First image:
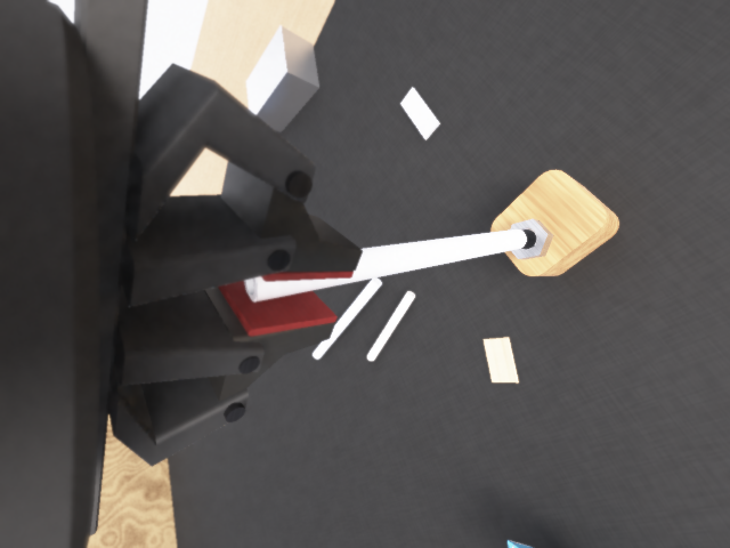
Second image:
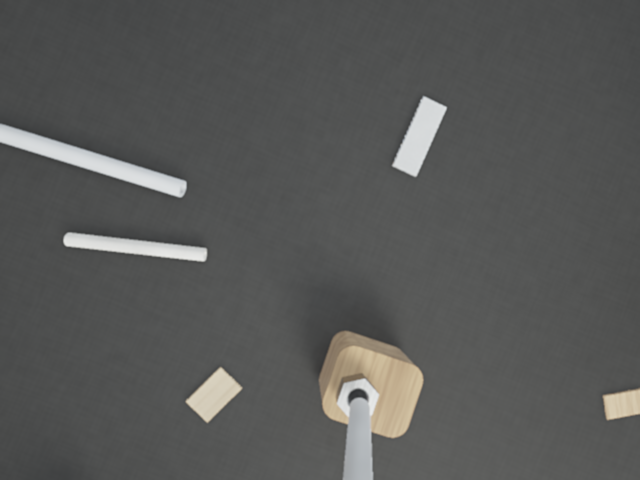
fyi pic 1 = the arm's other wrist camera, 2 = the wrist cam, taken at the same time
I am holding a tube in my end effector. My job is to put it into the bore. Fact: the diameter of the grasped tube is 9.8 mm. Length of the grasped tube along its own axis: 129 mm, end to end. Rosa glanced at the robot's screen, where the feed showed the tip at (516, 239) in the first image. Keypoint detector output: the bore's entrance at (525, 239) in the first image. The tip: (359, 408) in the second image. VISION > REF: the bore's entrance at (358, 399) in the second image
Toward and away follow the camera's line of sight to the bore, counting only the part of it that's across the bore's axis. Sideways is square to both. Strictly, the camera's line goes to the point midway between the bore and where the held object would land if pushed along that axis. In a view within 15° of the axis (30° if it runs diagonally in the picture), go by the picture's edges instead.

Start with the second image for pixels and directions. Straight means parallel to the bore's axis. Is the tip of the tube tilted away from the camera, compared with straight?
Yes
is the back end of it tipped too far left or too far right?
left
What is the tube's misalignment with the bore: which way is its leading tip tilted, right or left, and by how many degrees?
Right, 10 degrees
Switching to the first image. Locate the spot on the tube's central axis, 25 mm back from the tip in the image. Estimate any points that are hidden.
(488, 243)
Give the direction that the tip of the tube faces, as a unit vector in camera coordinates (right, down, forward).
[0.78, -0.13, 0.62]
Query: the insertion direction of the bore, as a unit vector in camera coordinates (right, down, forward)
[0.72, 0.02, 0.70]
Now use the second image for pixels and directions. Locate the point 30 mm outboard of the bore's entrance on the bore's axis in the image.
(369, 429)
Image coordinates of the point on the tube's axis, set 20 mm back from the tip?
(359, 429)
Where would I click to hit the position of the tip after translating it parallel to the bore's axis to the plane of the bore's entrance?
(356, 399)
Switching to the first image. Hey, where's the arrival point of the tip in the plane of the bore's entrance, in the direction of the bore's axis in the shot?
(524, 240)
